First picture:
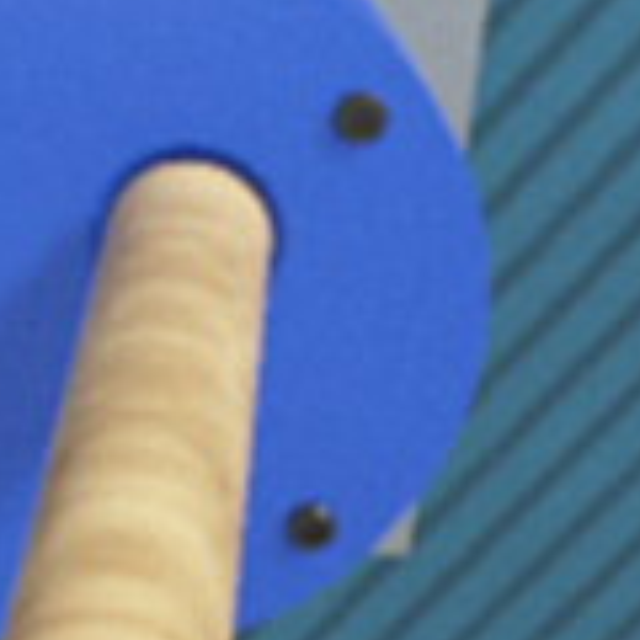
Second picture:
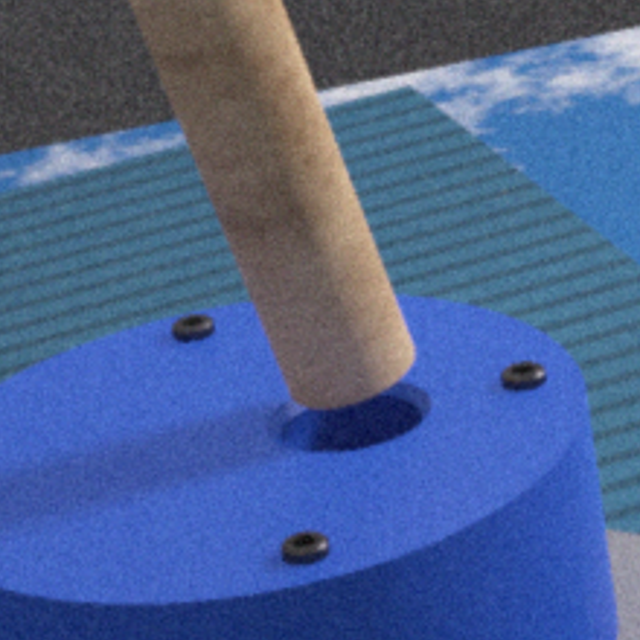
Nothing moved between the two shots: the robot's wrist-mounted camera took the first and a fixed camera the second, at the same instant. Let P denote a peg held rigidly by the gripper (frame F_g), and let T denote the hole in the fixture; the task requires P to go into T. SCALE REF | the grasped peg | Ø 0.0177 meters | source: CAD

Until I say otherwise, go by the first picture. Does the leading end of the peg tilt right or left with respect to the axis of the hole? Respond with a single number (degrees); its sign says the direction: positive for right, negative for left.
+7.4
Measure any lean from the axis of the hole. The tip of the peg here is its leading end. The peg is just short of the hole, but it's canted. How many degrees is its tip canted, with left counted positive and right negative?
-7.4°
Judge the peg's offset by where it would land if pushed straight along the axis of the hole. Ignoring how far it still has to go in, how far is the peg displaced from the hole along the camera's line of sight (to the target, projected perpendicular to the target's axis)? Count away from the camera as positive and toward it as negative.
-2.3 mm
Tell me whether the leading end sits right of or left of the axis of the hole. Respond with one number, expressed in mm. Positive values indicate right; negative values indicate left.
+0.3
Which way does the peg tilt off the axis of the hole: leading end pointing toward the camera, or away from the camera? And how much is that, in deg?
toward, 8.3°
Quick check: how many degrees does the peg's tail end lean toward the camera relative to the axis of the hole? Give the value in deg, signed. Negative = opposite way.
-8.3
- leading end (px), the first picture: (188, 236)
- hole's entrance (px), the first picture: (186, 239)
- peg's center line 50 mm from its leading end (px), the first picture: (139, 510)
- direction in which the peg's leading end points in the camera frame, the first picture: [0.11, -0.48, 0.87]
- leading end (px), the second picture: (352, 371)
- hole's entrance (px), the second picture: (349, 415)
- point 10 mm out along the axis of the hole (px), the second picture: (337, 347)
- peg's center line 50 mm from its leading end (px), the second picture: (221, 42)
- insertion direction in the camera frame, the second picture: [0.12, 0.88, 0.46]
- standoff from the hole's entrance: 5.4 mm
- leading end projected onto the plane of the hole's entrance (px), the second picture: (358, 407)
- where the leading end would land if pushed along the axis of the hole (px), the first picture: (187, 220)
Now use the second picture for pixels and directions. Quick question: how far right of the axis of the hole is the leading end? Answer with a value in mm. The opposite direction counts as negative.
+1.4
